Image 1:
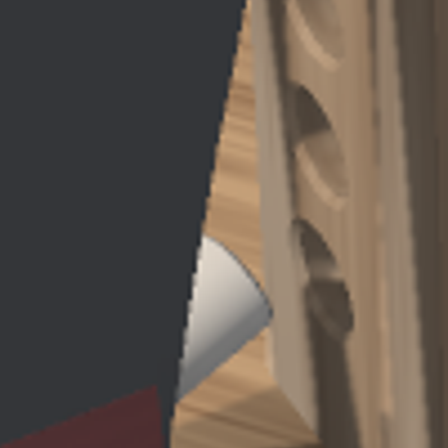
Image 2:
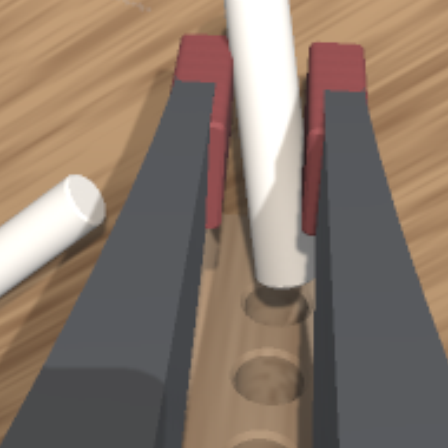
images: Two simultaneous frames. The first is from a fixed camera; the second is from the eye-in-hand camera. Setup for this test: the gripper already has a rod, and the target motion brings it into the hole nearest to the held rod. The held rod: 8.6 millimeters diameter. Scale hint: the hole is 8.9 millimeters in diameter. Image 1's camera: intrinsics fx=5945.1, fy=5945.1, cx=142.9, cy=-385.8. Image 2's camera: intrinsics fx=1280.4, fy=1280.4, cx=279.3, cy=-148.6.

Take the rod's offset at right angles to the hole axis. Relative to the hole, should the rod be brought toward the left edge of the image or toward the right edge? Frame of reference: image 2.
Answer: It should be brought toward the left edge.
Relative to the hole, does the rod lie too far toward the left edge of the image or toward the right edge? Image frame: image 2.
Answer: It lies too far toward the right edge.
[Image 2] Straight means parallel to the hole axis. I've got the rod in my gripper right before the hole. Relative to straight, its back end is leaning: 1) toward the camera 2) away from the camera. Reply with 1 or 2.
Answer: 2
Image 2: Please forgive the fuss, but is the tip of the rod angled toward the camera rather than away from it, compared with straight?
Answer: Yes
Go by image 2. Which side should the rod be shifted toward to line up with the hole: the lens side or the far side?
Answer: the far side
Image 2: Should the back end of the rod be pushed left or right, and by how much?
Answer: Right, 10°
